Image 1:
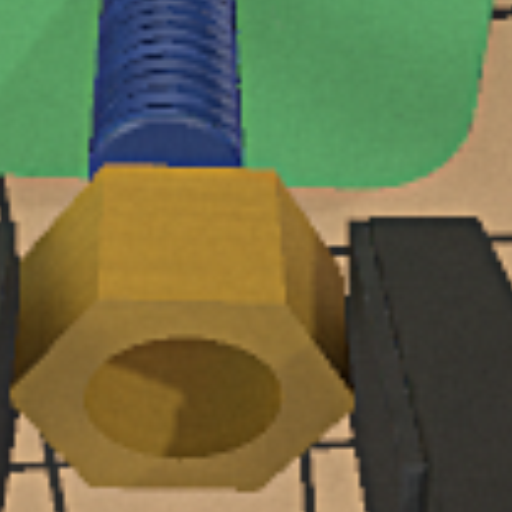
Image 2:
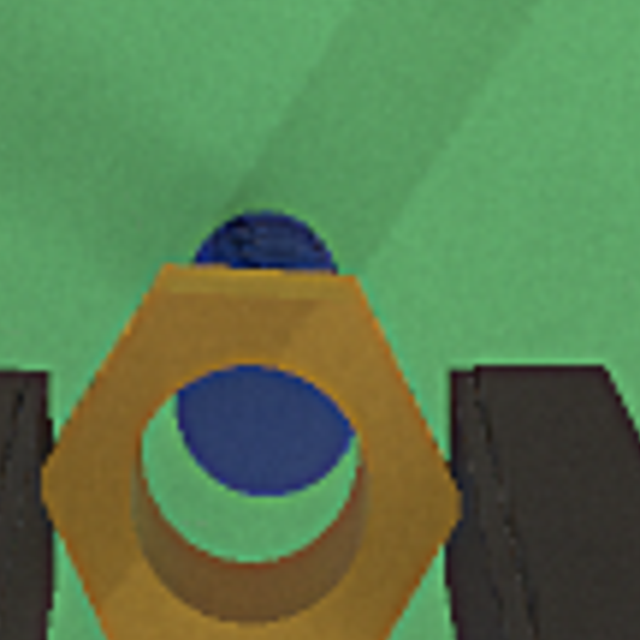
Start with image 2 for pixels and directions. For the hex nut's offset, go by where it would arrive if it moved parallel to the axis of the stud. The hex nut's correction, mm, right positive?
1.1 mm

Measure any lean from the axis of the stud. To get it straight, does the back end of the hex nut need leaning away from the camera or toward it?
Away from the camera

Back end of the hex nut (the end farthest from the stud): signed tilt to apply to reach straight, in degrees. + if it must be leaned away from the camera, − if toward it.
6°

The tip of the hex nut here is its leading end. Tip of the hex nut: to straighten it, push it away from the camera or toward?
Toward
